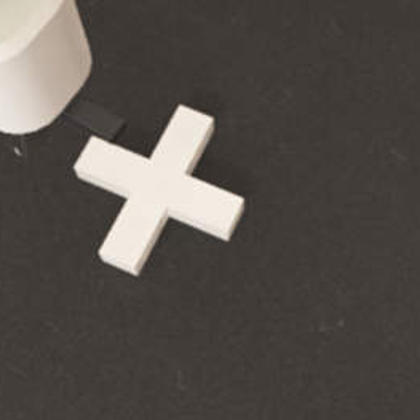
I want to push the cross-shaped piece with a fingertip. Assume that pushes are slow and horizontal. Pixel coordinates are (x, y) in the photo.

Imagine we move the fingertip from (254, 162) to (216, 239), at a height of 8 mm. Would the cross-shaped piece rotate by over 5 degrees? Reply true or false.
true
